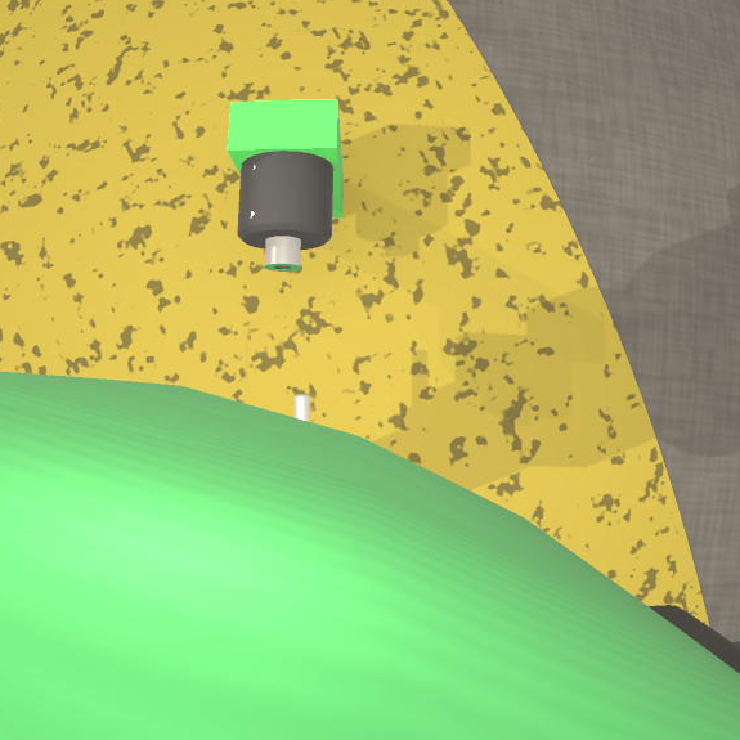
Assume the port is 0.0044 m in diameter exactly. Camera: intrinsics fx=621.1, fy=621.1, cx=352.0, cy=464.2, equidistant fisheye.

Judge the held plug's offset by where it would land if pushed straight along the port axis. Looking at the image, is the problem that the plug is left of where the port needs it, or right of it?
It's right of it.
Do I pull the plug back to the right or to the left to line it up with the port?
left
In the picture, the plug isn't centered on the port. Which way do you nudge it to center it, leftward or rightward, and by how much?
Leftward, 5.5 mm
